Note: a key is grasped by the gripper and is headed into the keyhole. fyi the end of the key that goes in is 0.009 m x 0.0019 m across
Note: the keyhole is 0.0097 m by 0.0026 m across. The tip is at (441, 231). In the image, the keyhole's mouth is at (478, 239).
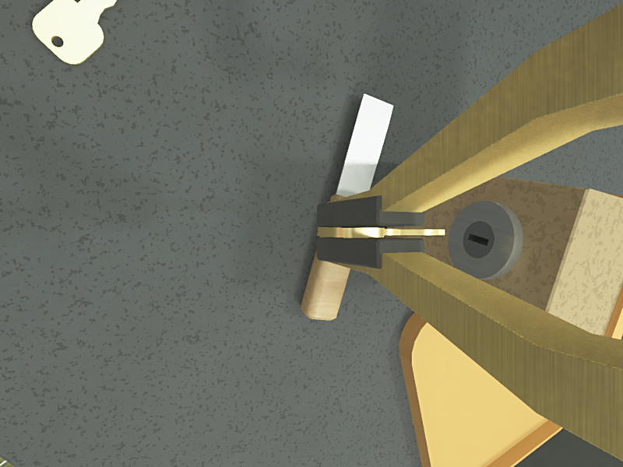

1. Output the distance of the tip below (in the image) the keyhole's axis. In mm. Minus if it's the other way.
-1

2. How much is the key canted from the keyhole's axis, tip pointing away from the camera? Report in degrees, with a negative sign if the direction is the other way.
1

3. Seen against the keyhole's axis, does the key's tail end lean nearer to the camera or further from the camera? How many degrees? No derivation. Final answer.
1 degree nearer

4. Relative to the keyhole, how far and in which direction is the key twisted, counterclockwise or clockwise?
It's twisted 12° counterclockwise.

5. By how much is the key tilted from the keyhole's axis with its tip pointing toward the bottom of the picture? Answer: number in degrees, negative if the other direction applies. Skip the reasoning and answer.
-7

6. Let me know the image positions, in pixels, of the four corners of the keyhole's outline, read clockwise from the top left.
(469, 233), (489, 239), (487, 246), (467, 239)

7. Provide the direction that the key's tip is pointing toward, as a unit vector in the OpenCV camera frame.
[0.89, 0.00, 0.45]

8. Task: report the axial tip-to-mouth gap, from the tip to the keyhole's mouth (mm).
21

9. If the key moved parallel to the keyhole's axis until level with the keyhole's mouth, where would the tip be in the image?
(481, 238)

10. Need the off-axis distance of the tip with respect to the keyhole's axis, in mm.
2
